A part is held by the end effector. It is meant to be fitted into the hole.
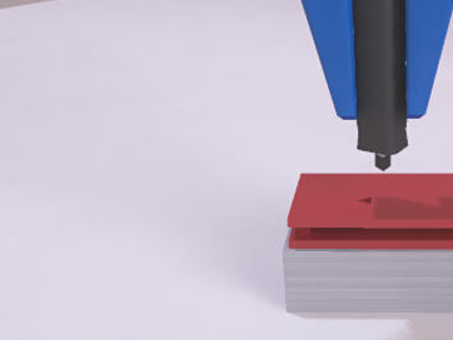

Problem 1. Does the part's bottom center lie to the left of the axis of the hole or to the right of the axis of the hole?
right
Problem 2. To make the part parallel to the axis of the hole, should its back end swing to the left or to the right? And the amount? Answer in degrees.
right, 1.2 degrees
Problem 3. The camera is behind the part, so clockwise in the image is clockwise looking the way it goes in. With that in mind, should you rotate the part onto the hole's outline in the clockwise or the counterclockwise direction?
Rotate it in the counterclockwise direction.
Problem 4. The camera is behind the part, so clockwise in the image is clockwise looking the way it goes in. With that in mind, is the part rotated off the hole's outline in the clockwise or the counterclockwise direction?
It's rotated off in the clockwise direction.
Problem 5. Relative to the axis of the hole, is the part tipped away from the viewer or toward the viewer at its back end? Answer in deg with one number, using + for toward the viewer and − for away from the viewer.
2.7
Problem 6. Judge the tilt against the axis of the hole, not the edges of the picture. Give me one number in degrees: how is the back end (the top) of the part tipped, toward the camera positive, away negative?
+2.7°
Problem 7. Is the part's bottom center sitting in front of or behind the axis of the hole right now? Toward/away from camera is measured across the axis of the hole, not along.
in front
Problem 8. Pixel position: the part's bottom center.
x=383, y=168
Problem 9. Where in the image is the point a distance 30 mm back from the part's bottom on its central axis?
x=380, y=43
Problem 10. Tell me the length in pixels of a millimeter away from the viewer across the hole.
1.5
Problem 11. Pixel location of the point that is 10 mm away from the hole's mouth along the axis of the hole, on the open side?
x=365, y=162
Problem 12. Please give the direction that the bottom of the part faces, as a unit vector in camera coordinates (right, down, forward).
[0.02, 0.88, 0.48]
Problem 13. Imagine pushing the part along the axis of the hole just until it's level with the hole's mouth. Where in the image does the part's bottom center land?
x=383, y=202
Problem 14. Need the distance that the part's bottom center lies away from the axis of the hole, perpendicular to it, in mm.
4.5 mm
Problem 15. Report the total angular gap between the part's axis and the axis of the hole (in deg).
2.9 degrees
